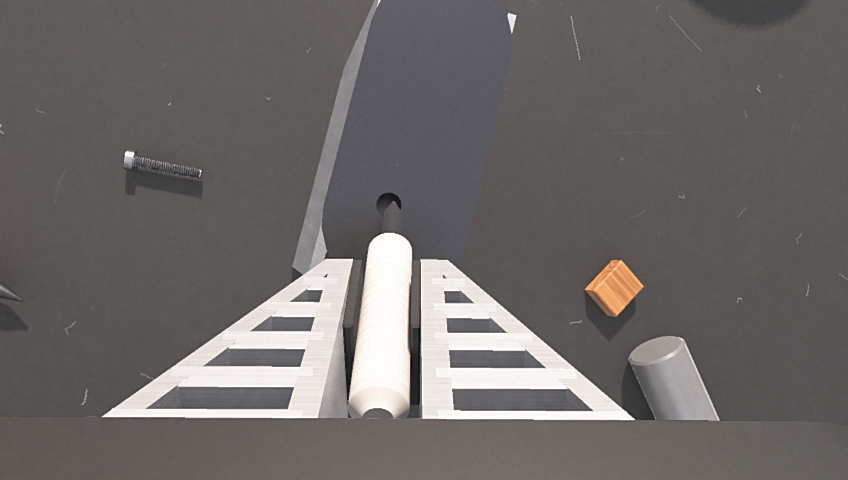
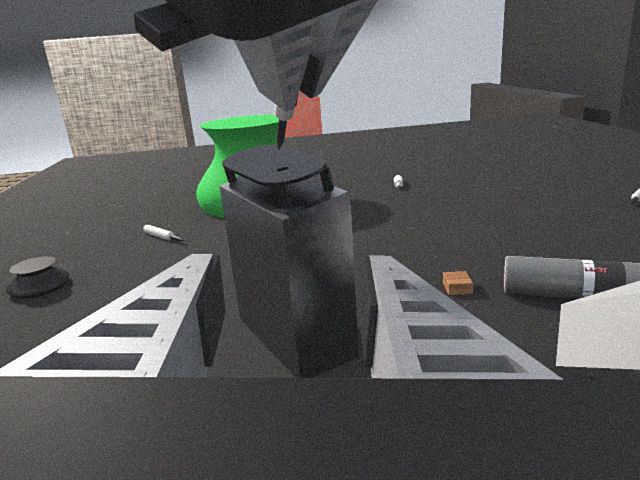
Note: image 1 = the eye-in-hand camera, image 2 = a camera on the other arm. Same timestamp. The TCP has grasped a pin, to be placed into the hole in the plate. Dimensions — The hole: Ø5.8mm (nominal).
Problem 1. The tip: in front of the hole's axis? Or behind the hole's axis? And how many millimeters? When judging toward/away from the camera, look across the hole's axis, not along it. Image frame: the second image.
0 mm
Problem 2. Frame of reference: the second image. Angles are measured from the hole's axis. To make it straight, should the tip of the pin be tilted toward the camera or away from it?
The tip should be tilted 30° toward the camera.
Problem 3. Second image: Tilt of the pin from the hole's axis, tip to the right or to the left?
Left
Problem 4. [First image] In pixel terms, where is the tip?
(393, 202)
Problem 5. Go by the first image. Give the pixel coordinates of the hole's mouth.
(388, 204)
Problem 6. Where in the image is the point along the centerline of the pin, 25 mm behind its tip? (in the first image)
(389, 266)
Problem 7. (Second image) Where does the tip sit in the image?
(279, 149)
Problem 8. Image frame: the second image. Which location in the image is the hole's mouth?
(282, 169)
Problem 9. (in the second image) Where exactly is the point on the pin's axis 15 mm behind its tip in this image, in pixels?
(282, 123)
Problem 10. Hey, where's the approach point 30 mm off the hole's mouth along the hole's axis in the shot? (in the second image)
(265, 105)
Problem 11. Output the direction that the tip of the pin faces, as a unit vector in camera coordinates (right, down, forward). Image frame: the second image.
[-0.16, 0.60, 0.78]
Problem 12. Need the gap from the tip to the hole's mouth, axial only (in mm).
9 mm
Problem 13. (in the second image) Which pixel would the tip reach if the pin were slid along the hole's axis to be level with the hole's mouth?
(283, 168)
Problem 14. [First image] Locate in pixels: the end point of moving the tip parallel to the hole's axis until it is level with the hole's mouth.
(392, 206)
